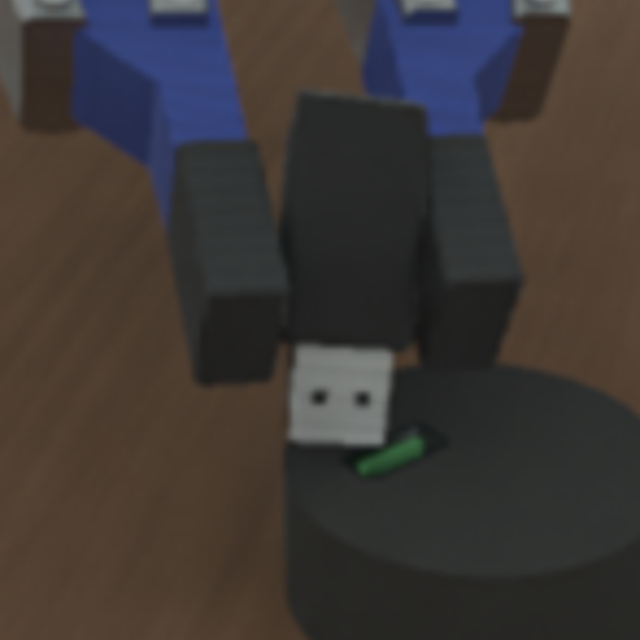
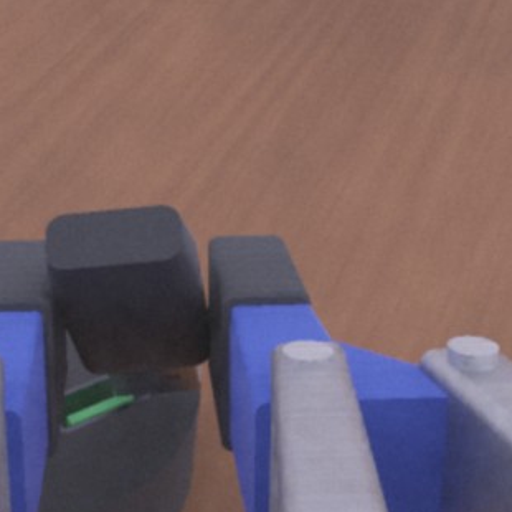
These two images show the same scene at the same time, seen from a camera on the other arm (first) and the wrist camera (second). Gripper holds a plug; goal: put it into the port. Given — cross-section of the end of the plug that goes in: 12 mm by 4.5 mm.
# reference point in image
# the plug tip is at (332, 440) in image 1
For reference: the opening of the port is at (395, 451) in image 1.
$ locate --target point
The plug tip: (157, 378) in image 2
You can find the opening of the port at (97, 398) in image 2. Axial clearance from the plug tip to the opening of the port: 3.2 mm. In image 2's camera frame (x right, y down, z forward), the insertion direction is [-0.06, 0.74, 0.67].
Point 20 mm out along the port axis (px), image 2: (97, 298)
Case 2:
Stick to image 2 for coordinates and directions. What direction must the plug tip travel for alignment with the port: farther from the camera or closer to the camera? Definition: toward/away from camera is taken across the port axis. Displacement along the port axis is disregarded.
Closer
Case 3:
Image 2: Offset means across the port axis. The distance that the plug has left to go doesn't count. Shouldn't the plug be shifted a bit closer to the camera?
Yes
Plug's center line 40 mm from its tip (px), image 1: (362, 103)
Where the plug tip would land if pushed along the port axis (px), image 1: (332, 462)
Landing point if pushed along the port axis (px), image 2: (156, 393)
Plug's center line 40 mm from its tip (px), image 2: (114, 239)
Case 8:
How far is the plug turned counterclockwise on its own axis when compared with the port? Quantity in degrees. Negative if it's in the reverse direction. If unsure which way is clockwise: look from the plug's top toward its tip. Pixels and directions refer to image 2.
-28
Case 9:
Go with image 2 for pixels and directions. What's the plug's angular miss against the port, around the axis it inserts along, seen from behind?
28 degrees clockwise
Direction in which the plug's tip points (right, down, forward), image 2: [0.08, 0.49, 0.87]
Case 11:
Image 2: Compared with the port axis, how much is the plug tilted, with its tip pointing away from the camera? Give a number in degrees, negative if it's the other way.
18
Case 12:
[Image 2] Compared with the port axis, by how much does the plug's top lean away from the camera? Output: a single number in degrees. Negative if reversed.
-18
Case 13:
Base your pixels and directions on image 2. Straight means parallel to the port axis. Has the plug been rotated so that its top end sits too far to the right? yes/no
no
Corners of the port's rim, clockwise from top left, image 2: (47, 402), (129, 369), (146, 395), (64, 430)
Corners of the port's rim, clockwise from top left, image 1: (342, 459), (418, 425), (446, 442), (370, 477)
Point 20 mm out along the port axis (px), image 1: (398, 308)
